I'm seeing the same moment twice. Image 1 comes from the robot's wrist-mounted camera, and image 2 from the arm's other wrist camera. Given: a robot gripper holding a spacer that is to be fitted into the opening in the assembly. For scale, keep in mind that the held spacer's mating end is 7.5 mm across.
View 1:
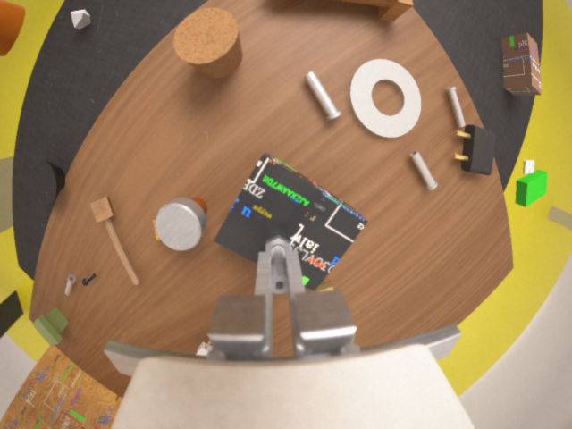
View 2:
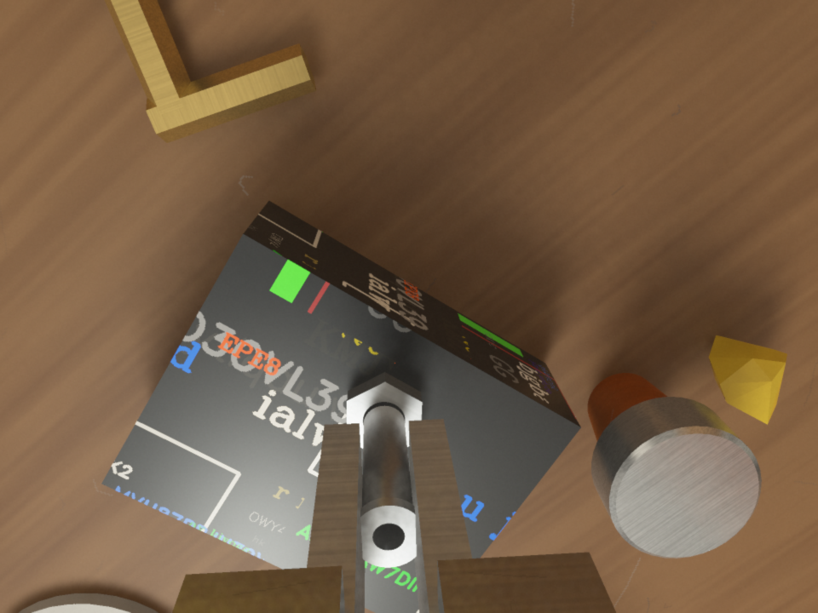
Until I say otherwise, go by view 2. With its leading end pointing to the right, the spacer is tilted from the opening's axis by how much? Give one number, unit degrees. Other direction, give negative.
-1
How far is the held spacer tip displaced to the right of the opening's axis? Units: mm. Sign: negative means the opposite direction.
0.0
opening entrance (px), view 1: [278, 250]
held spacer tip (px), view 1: [278, 251]
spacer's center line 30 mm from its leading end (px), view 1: [279, 282]
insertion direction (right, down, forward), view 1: [-0.06, -0.32, 0.94]
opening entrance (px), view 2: [384, 421]
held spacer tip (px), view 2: [384, 424]
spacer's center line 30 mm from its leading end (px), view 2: [388, 526]
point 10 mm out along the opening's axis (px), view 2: [384, 449]
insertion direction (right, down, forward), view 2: [-0.04, -0.33, 0.94]
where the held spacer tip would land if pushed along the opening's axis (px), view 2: [384, 421]
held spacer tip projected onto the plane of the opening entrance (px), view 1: [277, 250]
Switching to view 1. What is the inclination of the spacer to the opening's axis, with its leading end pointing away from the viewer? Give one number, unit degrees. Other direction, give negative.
0
